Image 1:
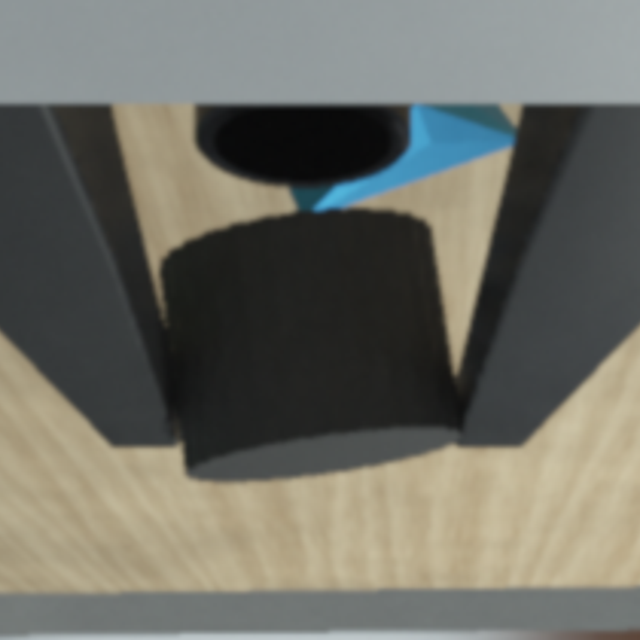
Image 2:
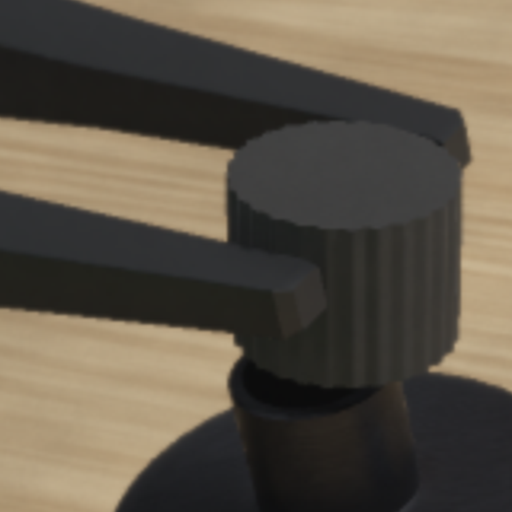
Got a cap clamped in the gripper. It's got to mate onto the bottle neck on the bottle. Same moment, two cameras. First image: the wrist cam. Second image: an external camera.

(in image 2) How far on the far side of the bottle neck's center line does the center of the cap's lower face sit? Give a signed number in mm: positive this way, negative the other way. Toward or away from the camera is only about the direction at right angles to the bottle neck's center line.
-5
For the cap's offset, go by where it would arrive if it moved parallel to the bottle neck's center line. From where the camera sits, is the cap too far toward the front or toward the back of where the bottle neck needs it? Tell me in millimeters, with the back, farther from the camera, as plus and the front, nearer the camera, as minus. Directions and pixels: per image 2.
-5 mm
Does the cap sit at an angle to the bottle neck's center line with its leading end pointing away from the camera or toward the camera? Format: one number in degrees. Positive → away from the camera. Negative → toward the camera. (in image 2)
-2
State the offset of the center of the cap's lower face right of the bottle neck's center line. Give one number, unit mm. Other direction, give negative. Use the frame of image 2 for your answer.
+5
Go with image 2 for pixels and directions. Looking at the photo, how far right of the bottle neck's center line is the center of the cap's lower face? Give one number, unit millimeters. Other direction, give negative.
+5
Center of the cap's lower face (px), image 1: x=295, y=250
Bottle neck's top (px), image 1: x=302, y=144
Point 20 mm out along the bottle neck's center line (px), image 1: x=302, y=341
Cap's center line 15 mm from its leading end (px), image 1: x=316, y=398
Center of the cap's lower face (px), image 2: x=345, y=328
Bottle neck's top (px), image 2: x=310, y=367
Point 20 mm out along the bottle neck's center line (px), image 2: x=278, y=230
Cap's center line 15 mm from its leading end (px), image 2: x=345, y=218
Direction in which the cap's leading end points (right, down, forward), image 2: [-0.07, 0.80, 0.60]
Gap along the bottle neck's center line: 8 mm
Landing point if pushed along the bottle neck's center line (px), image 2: x=357, y=382
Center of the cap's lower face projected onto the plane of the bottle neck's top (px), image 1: x=295, y=177
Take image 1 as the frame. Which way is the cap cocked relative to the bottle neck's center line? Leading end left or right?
Left
